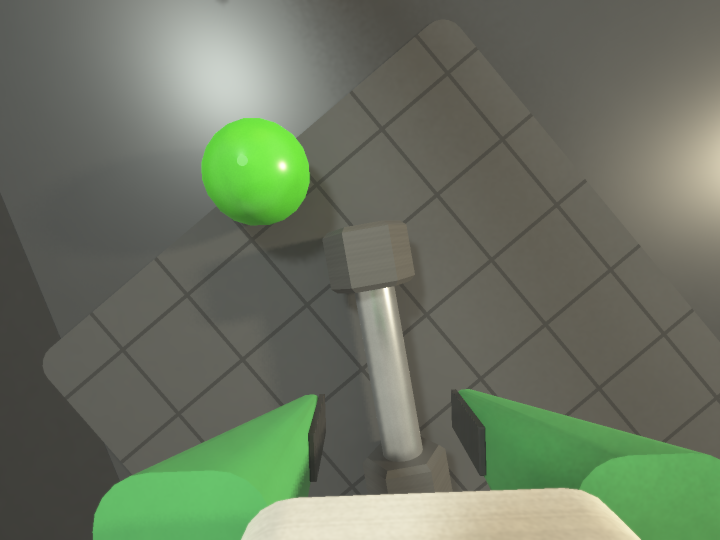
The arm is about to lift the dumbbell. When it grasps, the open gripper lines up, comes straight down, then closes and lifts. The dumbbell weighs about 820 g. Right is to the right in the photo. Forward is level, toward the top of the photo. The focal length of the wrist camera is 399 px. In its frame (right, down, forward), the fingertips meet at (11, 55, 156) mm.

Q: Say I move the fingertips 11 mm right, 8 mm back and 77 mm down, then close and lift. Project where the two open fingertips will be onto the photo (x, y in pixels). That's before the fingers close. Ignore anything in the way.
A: (354, 375) and (438, 372)

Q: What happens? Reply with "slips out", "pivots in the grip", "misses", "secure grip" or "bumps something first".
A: slips out

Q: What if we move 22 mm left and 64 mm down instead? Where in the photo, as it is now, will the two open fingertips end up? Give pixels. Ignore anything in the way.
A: (295, 368) and (384, 365)

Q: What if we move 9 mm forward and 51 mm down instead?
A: (333, 357) and (428, 354)

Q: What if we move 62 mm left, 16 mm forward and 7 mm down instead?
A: (173, 368) and (294, 363)

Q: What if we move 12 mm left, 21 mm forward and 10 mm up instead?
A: (288, 366) and (423, 361)
